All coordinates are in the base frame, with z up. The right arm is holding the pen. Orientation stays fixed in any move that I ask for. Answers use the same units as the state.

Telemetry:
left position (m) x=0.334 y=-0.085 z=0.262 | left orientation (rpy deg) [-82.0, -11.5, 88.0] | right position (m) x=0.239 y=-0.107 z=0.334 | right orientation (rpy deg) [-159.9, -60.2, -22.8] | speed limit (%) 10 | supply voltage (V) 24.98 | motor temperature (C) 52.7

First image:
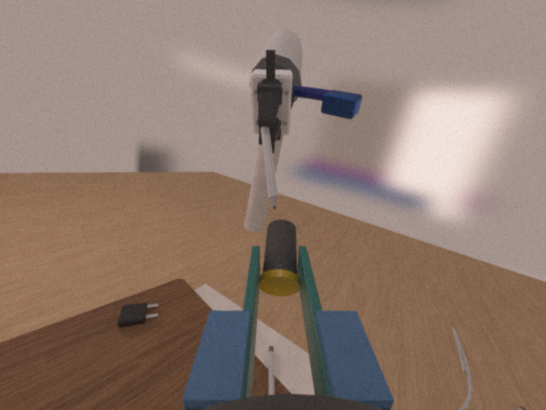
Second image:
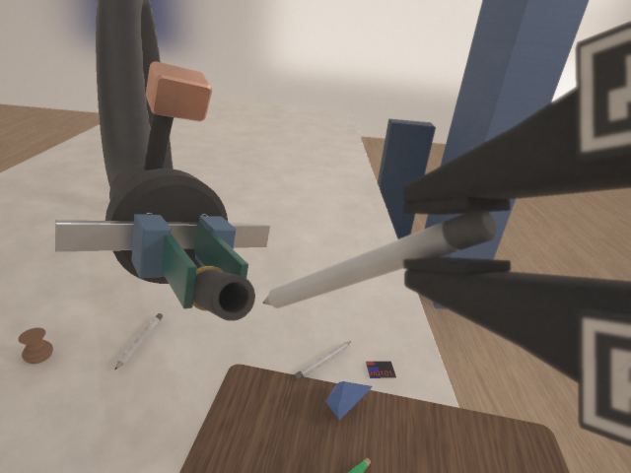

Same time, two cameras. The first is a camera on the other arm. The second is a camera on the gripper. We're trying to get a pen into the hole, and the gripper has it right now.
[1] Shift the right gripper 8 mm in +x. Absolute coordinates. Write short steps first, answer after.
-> Now at x=0.239 y=-0.107 z=0.334
Move by x=0.008 y=0.000 z=0.000
x: 0.239 + 0.008 = 0.247
y: -0.107 + 0.000 = -0.107
z: 0.334 + 0.000 = 0.334
Final answer: x=0.247 y=-0.107 z=0.334
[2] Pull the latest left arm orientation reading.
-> [-82.0, -11.5, 88.0]
